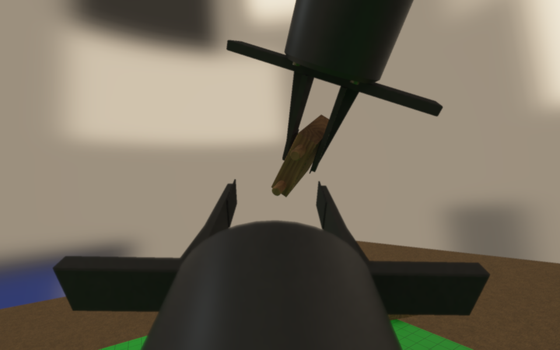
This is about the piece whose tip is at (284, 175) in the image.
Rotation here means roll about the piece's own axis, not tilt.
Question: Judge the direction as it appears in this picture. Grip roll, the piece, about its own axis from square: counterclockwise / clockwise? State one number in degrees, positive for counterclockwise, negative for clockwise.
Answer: -11
